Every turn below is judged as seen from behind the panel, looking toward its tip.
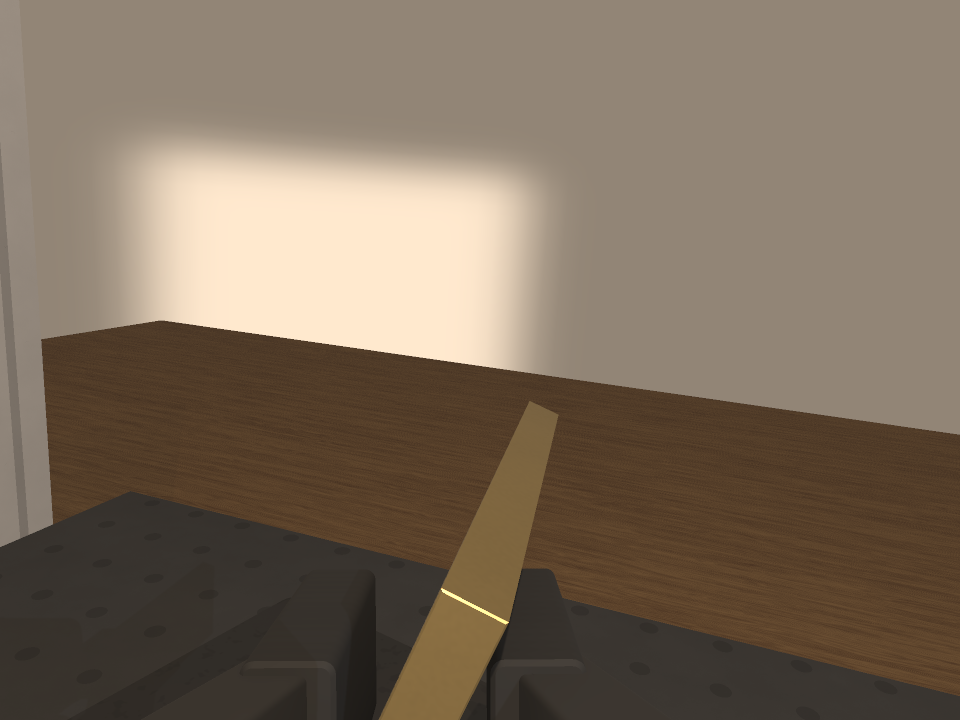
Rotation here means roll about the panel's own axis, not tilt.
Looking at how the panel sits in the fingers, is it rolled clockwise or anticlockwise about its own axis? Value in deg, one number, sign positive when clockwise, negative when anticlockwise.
24
